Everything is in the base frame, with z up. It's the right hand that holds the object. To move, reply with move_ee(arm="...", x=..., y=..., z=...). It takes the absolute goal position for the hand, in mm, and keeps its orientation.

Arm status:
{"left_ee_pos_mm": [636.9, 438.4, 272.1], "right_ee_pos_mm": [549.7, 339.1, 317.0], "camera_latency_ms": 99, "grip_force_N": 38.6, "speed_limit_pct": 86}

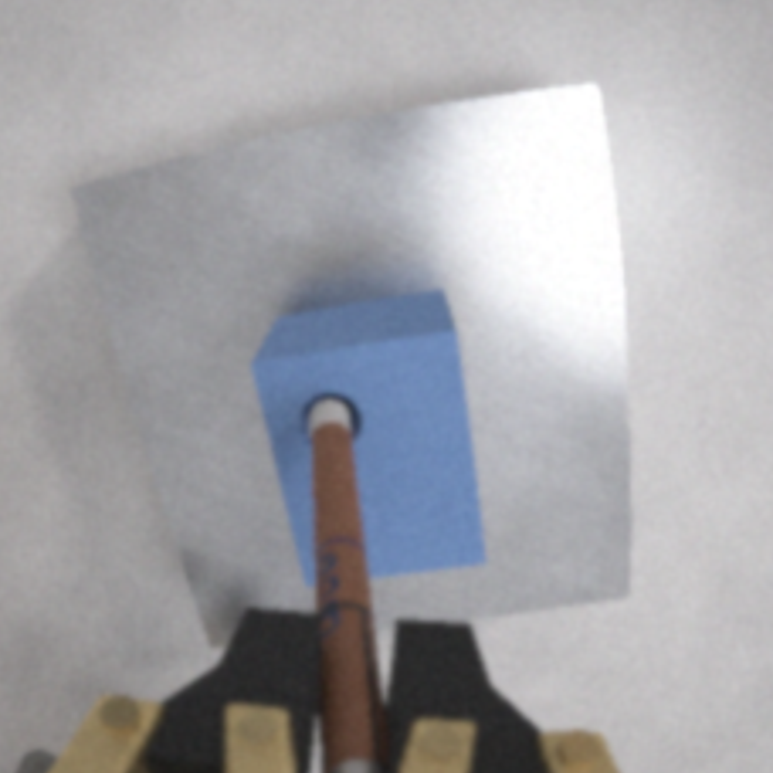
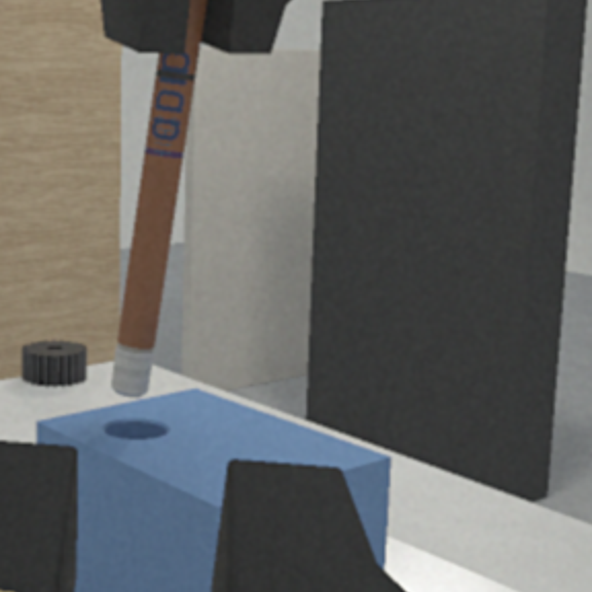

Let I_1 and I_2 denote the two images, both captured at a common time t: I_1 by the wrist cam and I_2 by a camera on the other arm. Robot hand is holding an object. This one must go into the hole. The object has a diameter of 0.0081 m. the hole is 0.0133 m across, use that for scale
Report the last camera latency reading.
99 ms
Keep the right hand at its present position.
move_ee(arm="right", x=549.7, y=339.1, z=317.0)
